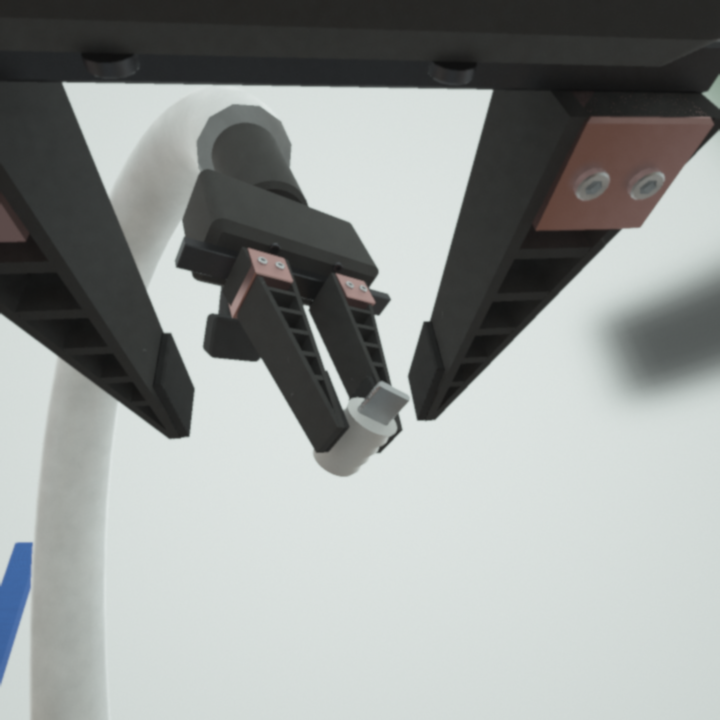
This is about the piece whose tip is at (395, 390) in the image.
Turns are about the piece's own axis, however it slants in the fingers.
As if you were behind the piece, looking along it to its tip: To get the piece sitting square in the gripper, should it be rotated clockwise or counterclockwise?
clockwise

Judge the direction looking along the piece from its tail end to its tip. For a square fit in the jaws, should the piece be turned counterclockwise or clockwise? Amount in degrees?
27° clockwise
